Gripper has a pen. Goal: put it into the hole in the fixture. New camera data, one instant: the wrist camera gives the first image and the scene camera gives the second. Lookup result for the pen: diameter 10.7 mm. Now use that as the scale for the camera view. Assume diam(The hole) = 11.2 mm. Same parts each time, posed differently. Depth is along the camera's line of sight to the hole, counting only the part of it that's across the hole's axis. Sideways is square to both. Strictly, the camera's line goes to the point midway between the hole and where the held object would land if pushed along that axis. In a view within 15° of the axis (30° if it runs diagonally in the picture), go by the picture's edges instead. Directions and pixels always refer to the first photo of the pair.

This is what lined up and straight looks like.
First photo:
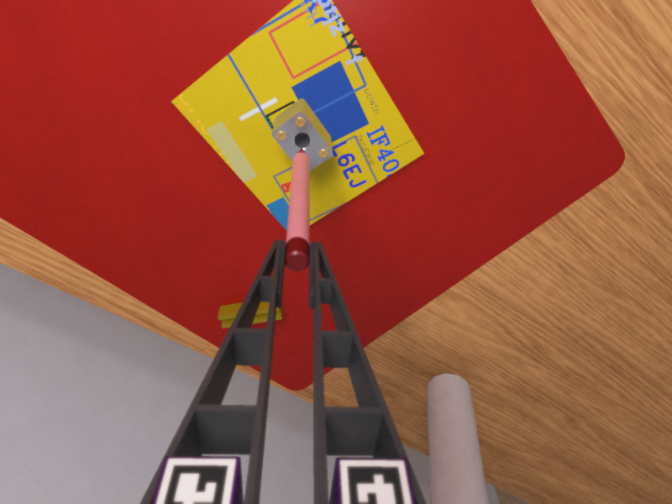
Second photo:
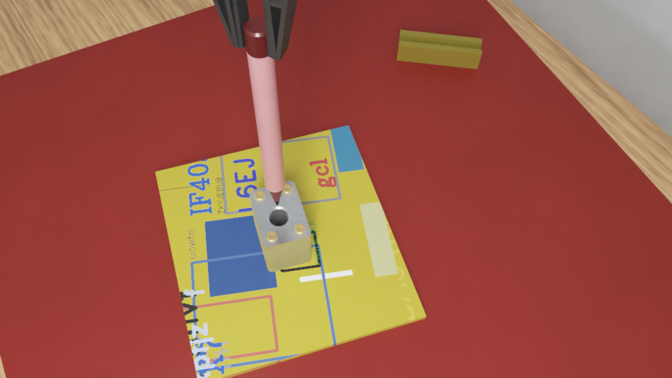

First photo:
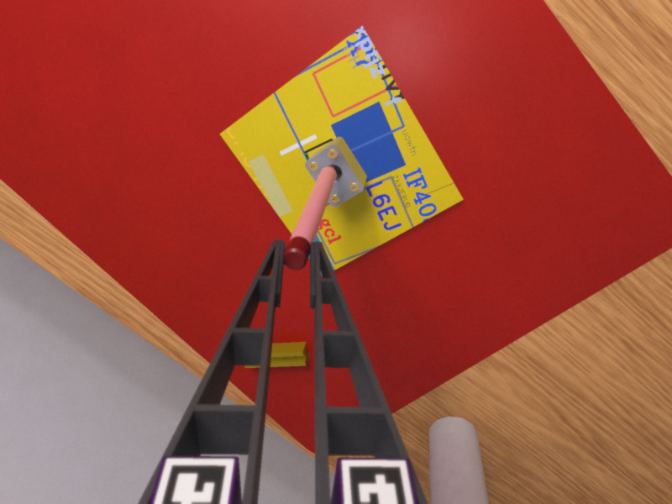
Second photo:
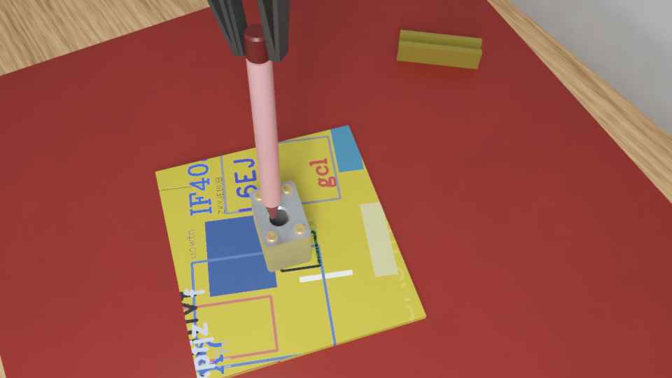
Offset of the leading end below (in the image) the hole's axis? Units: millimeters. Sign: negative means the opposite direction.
-7.4

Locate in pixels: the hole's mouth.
(333, 173)

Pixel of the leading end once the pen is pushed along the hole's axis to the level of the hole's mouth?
(333, 162)

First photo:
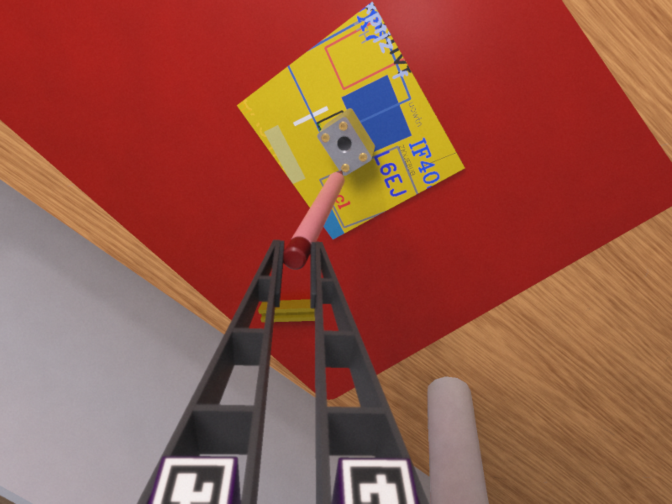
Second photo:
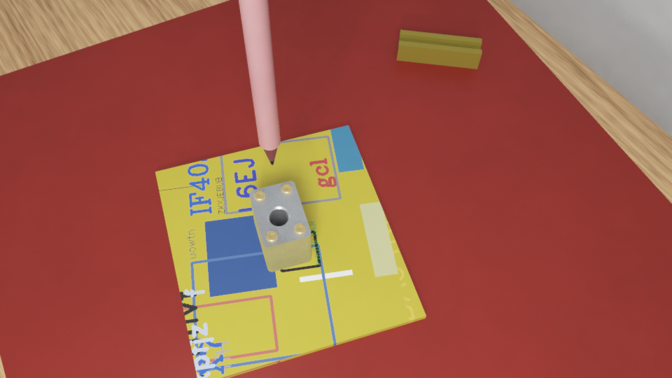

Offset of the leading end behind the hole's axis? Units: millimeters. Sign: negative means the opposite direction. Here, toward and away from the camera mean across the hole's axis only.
5.5

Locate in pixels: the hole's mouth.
(344, 144)

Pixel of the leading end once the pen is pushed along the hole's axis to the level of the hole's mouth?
(349, 154)

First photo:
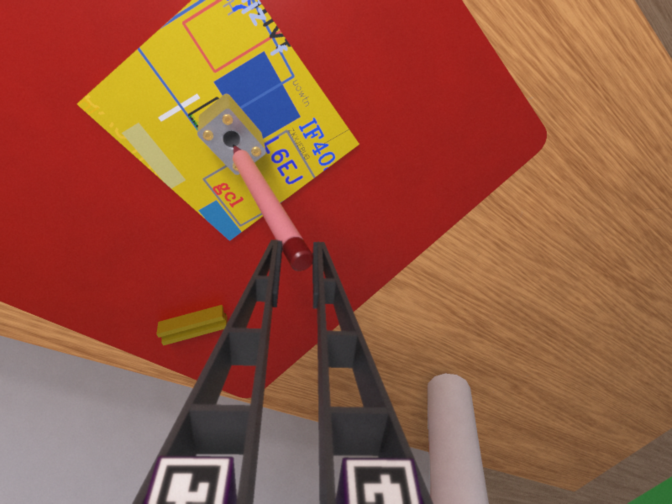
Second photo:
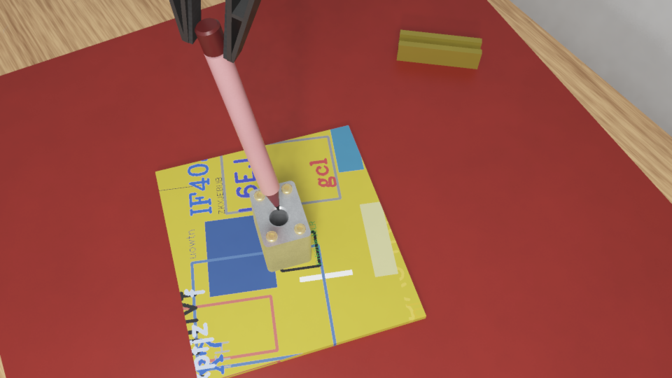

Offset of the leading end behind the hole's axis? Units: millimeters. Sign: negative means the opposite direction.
2.6

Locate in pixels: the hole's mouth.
(231, 139)

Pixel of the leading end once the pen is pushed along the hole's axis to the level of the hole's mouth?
(233, 143)

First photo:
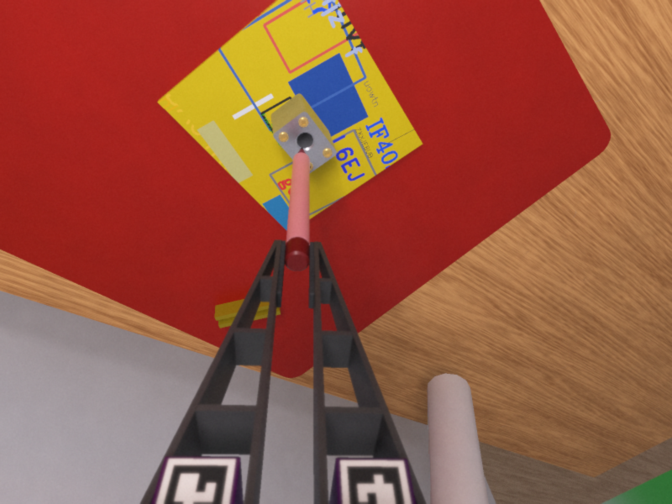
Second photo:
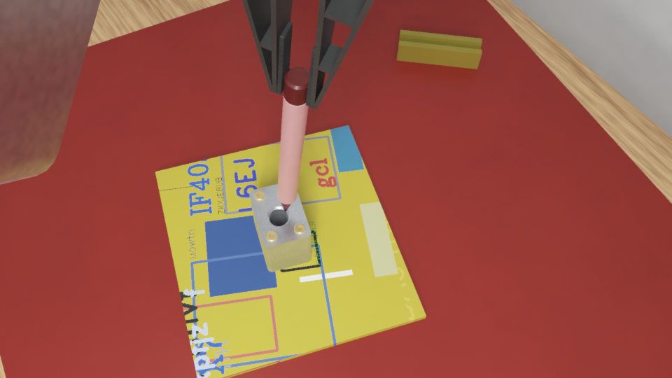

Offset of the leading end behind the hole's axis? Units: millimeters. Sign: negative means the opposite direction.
4.2

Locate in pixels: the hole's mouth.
(305, 141)

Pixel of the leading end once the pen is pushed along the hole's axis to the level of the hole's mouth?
(301, 148)

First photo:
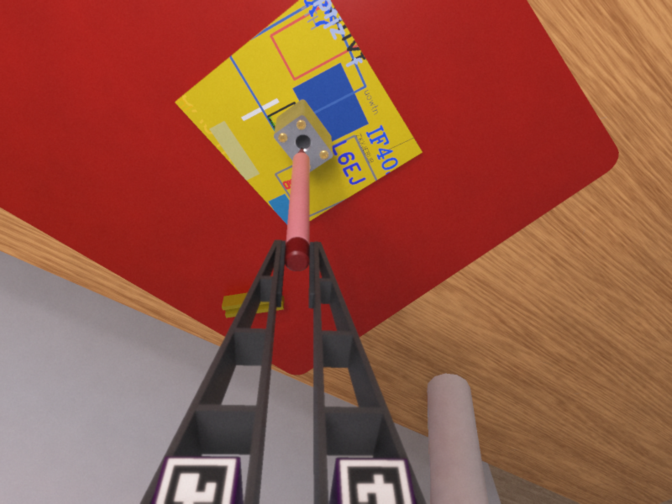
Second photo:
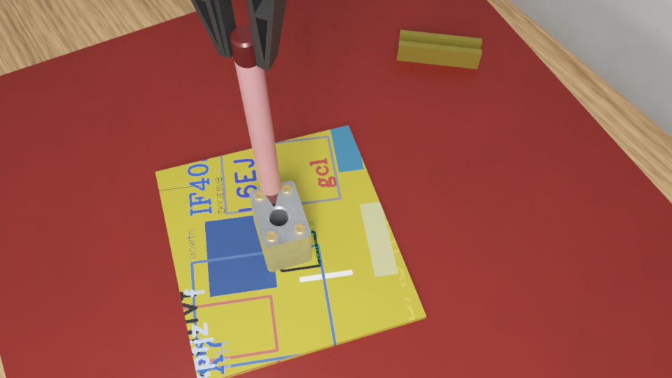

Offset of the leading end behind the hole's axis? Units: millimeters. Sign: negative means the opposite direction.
-5.1

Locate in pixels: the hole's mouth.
(303, 142)

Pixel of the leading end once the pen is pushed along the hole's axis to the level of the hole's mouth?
(302, 135)
